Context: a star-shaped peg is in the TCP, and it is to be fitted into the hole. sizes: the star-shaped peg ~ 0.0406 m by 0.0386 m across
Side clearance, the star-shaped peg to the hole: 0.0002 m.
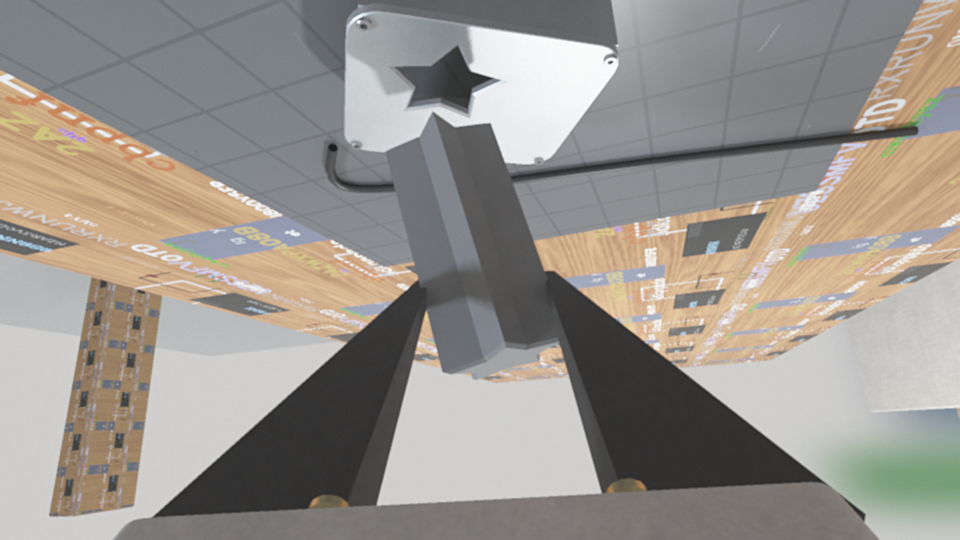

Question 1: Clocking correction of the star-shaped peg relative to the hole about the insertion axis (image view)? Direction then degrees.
CW 17.1 deg
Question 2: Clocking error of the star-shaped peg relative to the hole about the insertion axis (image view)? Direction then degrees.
CCW 17.1 deg
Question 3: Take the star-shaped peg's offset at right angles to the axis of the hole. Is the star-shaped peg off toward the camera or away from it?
away
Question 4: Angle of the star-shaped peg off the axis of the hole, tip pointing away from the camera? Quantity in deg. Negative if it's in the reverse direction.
6.2
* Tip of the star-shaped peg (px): (439, 145)
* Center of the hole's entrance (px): (446, 86)
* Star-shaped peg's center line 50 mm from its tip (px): (475, 259)
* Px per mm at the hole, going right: 2.6
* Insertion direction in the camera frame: [-0.05, -0.95, 0.30]
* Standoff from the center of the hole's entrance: 20.5 mm
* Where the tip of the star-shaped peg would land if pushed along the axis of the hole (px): (438, 99)
